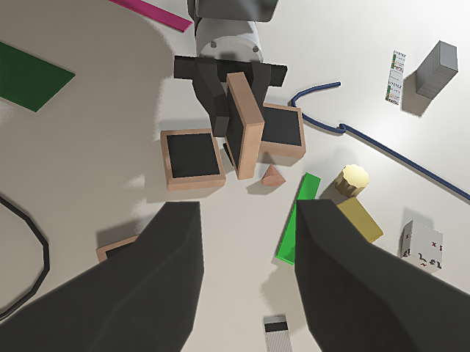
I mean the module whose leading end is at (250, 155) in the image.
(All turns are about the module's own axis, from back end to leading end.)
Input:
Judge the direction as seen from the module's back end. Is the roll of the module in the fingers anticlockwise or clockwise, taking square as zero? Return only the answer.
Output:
clockwise
